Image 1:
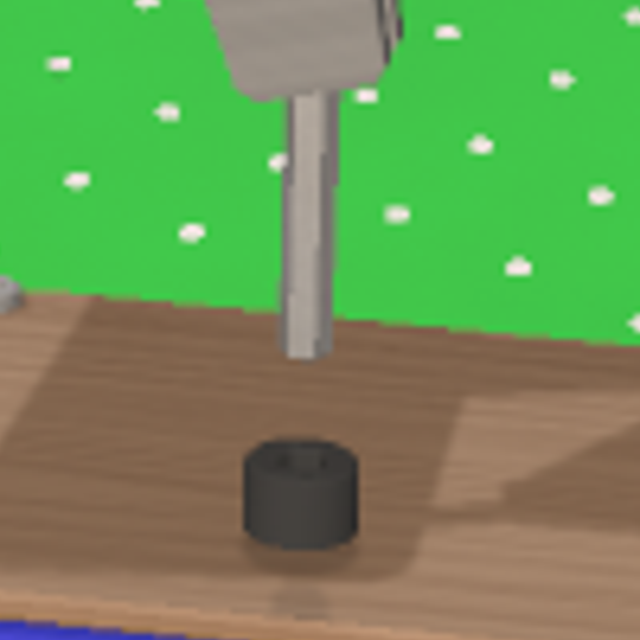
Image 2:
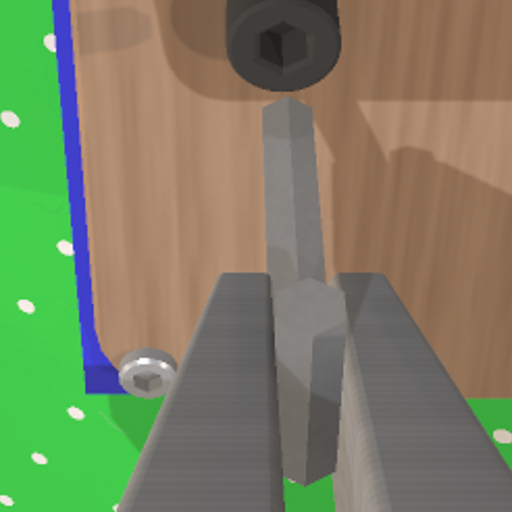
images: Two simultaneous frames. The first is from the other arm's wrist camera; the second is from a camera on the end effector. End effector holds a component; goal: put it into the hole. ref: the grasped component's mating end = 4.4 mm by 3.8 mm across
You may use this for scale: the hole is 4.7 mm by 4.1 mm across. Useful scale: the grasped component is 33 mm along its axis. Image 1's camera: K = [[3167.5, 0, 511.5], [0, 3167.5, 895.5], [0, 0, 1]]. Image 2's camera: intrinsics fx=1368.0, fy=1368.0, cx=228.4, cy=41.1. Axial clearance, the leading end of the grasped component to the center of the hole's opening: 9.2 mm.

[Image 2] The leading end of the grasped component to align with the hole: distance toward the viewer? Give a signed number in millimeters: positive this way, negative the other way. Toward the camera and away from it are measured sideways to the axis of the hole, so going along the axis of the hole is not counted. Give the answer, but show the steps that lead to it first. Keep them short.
Image 2: leading end at (286, 116), hole at (284, 48)
Image 1: leading end at (304, 353), hole at (302, 457)
Let g be the gap along the axis, d the offset away from image 2's camera, and s the offset to the right in image 2
s ≈ -0.1 mm
In image 2 it looks 5.3 mm out along the axis: 0.58 g + 0.82 d = 5.3
In image 1 it looks 8.5 mm out along the axis: 0.93 g - 0.03 d + 0.38 s = 8.5
Solving: g = 9.2 mm, d = 0.0 mm
Answer: 0.0
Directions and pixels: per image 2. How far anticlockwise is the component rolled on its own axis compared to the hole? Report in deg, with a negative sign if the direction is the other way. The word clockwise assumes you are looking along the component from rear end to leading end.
0
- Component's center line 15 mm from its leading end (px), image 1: (310, 174)
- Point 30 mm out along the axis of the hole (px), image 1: (313, 102)
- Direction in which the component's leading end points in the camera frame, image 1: [-0.06, 0.86, 0.50]
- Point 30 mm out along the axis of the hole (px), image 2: (299, 311)
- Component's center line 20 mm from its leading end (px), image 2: (297, 302)
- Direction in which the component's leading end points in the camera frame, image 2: [0.00, -0.57, 0.82]
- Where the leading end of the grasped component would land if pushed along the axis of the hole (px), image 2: (283, 48)
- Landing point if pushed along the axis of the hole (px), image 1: (301, 458)
